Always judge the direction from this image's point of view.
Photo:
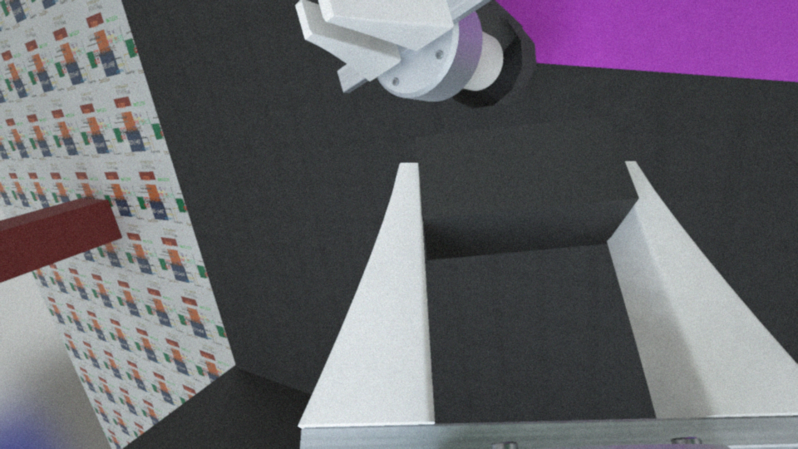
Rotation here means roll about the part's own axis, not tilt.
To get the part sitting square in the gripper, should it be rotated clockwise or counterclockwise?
Clockwise
